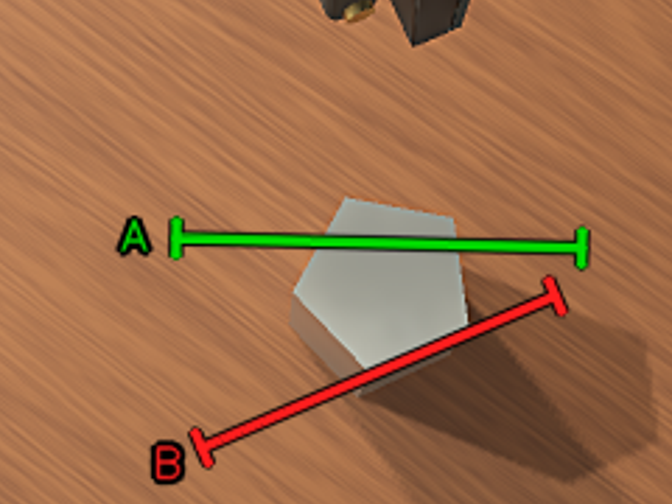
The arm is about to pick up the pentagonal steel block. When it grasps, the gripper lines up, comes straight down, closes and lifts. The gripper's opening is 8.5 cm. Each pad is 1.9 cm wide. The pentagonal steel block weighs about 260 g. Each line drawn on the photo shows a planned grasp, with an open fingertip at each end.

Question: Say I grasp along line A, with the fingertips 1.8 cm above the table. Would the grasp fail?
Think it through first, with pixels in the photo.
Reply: Open fingertips: (176, 238) and (582, 248)
Way in: clear.
The fingers overlap it by 2.3 cm from their tips.
Width at the pads: 2.9 cm
Once gripped, the pads press on it about 20° from head-on.
Weight: about 260 g
Center of mass: (379, 298), 1.1 cm horizontally from the middle of where it's gripped
The pads can hold that.
Answer: No.
